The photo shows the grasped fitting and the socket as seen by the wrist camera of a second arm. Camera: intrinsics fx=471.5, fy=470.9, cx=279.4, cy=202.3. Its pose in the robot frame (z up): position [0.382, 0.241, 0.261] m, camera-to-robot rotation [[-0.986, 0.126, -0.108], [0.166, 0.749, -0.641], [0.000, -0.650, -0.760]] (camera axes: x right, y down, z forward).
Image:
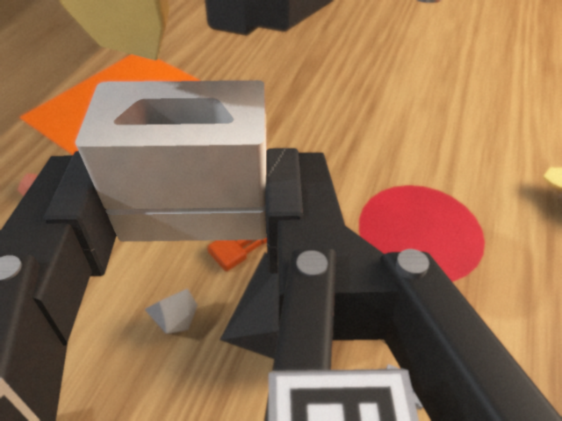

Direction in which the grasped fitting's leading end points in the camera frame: [0.03, 0.65, 0.76]
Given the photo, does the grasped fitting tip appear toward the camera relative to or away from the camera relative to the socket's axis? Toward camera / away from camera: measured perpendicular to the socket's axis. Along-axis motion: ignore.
Away
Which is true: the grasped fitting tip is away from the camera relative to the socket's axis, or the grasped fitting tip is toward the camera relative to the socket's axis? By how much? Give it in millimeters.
Away, 5 mm
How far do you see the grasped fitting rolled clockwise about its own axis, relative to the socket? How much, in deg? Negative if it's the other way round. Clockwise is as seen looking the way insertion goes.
26.6
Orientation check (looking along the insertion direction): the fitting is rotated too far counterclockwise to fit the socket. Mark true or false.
False
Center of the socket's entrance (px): (175, 110)
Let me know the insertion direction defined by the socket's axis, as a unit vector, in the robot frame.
[0.00, -0.01, -1.00]
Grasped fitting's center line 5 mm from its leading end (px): (125, 19)
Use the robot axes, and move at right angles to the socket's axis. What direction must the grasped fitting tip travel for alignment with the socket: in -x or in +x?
-x
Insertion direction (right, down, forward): [0.00, 0.65, 0.76]
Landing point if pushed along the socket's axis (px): (147, 97)
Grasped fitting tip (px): (134, 47)
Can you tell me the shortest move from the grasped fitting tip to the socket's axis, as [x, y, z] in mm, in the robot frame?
[-5.0, 4.6, 0.0]
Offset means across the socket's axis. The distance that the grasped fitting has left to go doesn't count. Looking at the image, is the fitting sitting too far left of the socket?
Yes
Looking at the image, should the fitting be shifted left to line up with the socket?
No
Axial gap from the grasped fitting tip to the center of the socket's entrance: 10 mm
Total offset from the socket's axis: 7 mm
